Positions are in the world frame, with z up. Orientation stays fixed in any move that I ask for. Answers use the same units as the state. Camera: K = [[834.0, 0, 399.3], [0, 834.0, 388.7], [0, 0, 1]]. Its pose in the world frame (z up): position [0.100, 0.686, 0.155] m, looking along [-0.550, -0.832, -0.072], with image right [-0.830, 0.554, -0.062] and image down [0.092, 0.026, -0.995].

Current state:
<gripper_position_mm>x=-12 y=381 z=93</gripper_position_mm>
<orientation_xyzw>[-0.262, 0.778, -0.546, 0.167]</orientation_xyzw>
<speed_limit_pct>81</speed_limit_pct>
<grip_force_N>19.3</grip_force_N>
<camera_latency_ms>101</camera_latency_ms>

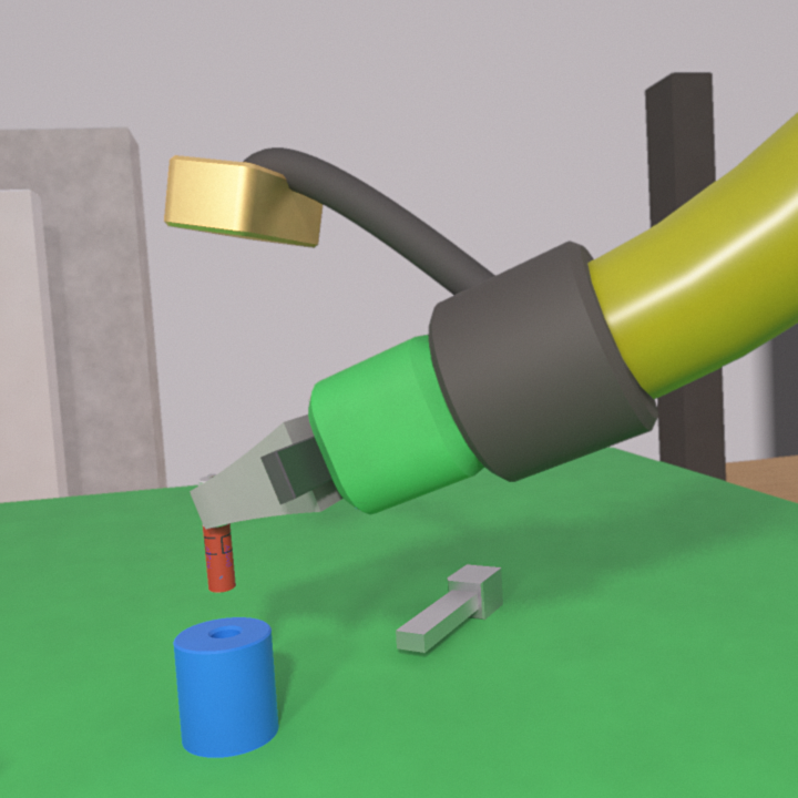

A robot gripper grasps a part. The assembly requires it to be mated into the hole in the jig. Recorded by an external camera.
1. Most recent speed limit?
81%
